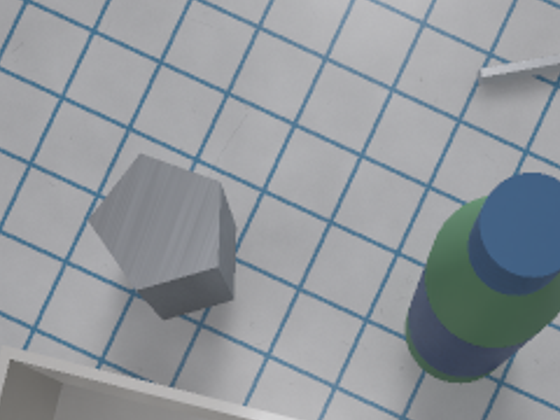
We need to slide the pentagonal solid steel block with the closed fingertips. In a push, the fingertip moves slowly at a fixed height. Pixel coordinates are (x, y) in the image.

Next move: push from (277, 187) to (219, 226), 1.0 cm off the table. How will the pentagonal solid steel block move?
It slides along with almost no turn.
